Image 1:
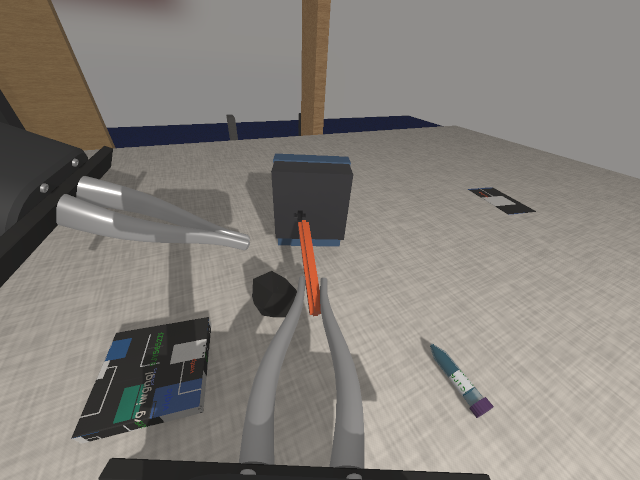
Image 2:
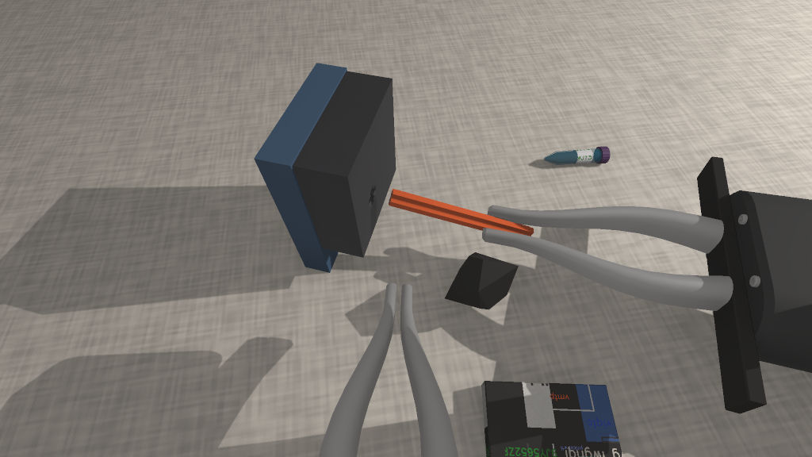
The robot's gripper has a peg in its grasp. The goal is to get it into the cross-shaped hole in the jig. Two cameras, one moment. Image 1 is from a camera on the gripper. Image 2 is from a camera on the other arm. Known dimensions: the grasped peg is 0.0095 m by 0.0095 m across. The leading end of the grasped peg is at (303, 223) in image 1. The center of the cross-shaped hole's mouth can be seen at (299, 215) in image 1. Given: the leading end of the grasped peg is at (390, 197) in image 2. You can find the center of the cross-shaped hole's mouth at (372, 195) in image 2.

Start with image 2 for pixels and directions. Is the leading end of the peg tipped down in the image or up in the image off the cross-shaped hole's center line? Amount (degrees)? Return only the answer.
4 deg up
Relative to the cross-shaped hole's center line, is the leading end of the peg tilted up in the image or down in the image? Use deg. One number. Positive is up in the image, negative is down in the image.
4
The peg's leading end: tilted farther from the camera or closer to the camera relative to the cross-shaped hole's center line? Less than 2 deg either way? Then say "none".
Closer
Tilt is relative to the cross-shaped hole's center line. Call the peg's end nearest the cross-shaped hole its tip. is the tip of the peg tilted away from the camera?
no
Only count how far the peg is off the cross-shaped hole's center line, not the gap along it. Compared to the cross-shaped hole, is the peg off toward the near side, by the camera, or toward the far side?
Toward the far side, 3.9 mm.
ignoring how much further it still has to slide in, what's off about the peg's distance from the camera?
it's too far
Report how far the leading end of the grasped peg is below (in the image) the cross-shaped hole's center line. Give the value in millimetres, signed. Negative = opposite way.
-1.2
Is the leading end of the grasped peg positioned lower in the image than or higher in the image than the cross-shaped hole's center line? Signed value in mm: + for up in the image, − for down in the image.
1.2
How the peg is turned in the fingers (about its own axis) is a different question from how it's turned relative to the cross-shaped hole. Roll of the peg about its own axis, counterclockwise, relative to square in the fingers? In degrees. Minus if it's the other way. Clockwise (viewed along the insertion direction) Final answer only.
-6
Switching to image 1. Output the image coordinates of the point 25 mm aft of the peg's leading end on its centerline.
(306, 246)
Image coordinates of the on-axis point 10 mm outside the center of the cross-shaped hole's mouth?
(299, 221)
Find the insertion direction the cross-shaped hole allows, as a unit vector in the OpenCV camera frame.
[-0.04, -0.61, 0.79]
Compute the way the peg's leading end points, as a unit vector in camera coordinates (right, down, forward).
[-0.15, -0.80, 0.58]
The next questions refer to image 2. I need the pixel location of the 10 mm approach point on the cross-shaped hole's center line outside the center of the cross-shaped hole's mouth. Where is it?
(390, 199)
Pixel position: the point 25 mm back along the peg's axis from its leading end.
(434, 208)
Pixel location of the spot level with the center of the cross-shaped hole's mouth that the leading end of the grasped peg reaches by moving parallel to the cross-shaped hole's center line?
(374, 193)
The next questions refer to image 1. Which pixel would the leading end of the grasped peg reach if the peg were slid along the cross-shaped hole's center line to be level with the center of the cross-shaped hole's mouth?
(303, 217)
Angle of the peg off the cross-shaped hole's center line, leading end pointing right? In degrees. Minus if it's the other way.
-8
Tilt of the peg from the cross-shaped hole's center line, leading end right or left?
Left
